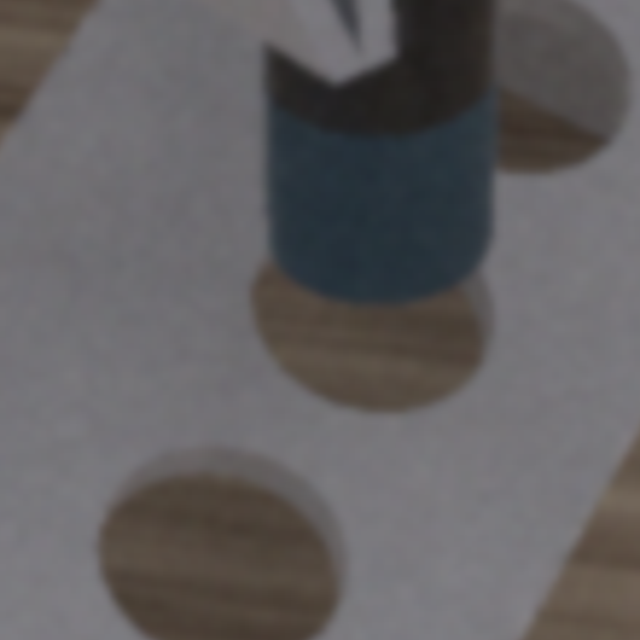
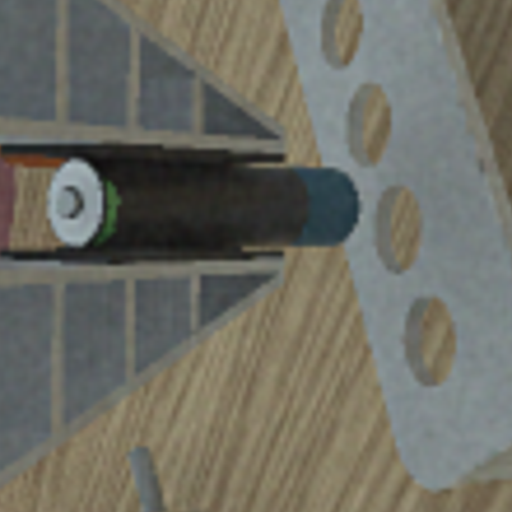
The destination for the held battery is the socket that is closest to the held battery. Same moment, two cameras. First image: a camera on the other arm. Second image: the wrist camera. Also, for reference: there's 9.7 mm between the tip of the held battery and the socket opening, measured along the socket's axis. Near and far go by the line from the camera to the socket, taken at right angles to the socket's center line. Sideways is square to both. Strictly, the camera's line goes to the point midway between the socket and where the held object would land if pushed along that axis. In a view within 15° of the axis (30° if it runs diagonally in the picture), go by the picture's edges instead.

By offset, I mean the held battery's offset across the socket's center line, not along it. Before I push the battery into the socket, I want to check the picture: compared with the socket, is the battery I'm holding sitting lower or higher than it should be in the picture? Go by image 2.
higher
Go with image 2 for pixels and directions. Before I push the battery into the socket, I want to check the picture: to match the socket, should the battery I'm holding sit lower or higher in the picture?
lower
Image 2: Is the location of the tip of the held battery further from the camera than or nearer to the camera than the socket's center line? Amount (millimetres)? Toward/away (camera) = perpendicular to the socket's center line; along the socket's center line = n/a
1.0 mm further
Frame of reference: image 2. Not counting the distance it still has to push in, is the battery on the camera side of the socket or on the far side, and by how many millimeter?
On the far side, 1.0 mm.
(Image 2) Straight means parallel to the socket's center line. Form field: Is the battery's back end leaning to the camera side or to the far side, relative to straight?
The back end leans 20.0° to the camera side.
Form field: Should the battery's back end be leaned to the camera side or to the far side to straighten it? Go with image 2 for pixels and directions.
The back end should be leaned 20.0° to the far side.
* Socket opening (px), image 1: (373, 307)
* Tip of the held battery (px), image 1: (379, 238)
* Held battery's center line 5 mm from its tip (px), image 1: (379, 156)
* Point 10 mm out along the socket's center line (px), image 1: (417, 196)
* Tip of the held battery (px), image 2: (331, 207)
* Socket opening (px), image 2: (397, 228)
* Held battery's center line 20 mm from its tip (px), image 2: (225, 205)
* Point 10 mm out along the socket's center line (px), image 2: (332, 228)
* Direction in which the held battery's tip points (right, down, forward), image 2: [0.71, 0.01, 0.70]
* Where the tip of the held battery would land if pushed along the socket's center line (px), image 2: (393, 208)
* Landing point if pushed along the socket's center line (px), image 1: (338, 346)
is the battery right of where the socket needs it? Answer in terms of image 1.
no
